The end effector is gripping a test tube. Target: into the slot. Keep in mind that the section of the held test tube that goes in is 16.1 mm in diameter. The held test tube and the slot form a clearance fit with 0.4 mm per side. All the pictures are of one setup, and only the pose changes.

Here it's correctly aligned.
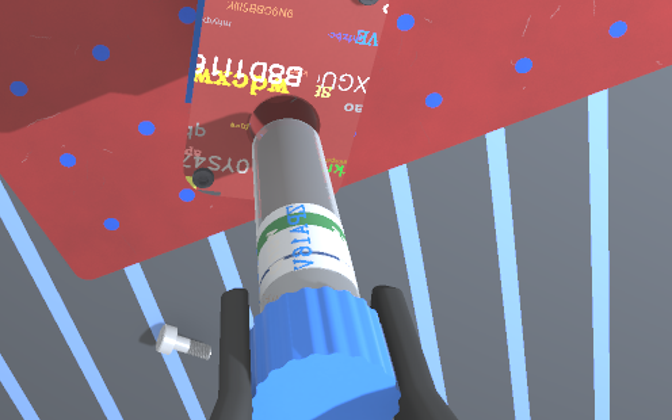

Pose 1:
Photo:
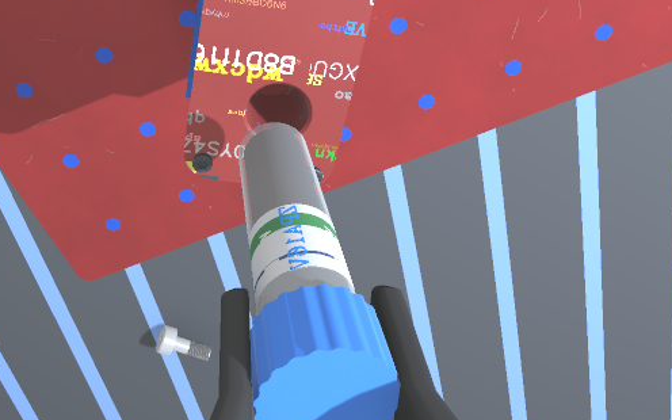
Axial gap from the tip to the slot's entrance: 1.77 cm

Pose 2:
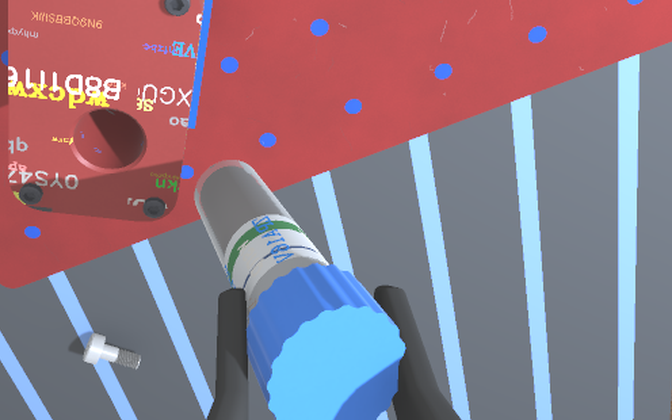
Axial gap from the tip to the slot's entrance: 0.58 cm

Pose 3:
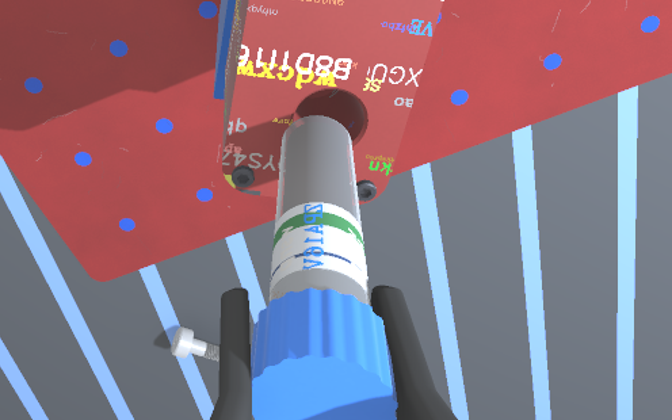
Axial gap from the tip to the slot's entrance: 0.24 cm

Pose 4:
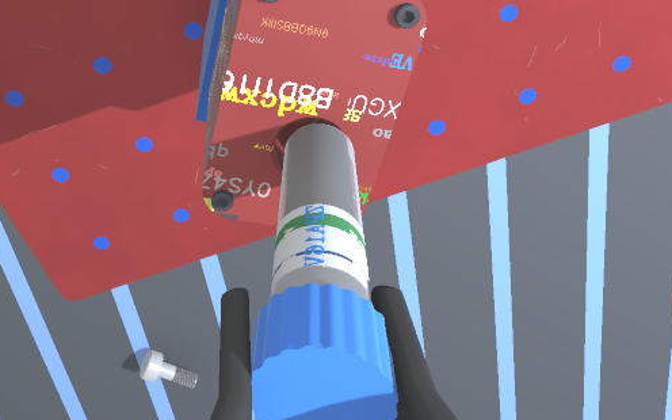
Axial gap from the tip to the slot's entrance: 0.24 cm

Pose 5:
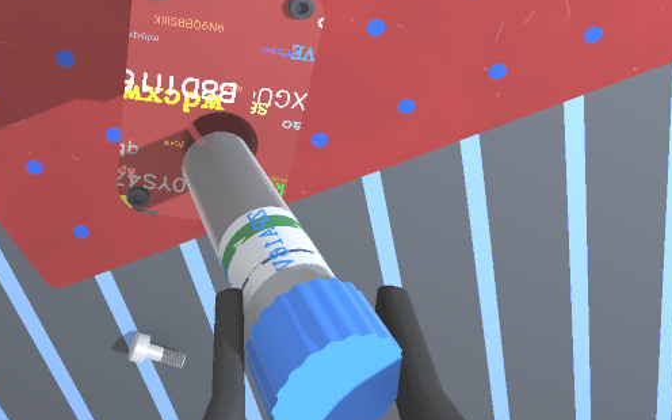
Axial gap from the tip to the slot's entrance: 0.44 cm

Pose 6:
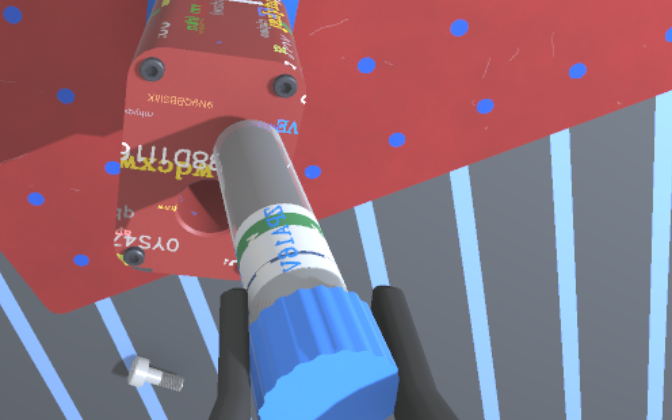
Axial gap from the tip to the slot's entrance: 0.39 cm

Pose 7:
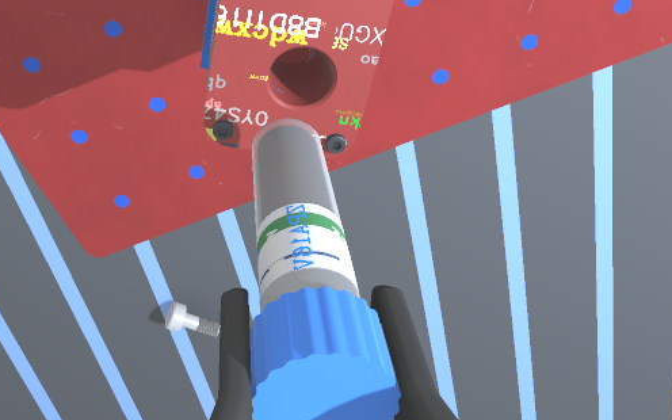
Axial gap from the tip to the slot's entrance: 1.65 cm
